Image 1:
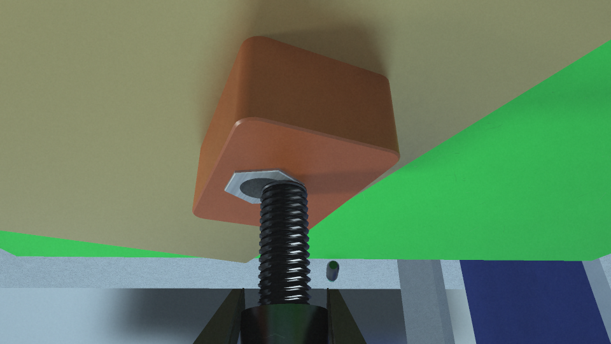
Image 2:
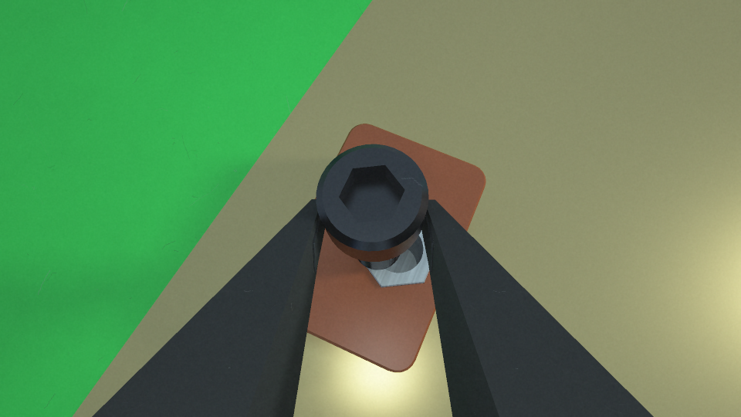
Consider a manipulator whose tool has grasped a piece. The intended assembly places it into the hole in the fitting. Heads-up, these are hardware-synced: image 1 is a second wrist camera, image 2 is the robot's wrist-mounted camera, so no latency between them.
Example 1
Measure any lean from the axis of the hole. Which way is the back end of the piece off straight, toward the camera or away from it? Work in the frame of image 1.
Toward the camera, by 1.9°.
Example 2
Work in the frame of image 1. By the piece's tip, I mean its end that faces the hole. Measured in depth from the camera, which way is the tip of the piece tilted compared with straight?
Away from the camera
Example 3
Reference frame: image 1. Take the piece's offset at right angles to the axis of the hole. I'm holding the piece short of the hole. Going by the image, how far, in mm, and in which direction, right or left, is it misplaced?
8.4 mm, right
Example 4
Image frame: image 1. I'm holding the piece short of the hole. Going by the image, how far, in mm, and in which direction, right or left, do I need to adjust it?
8.4 mm, left
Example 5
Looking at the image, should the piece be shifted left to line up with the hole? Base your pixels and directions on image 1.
Yes
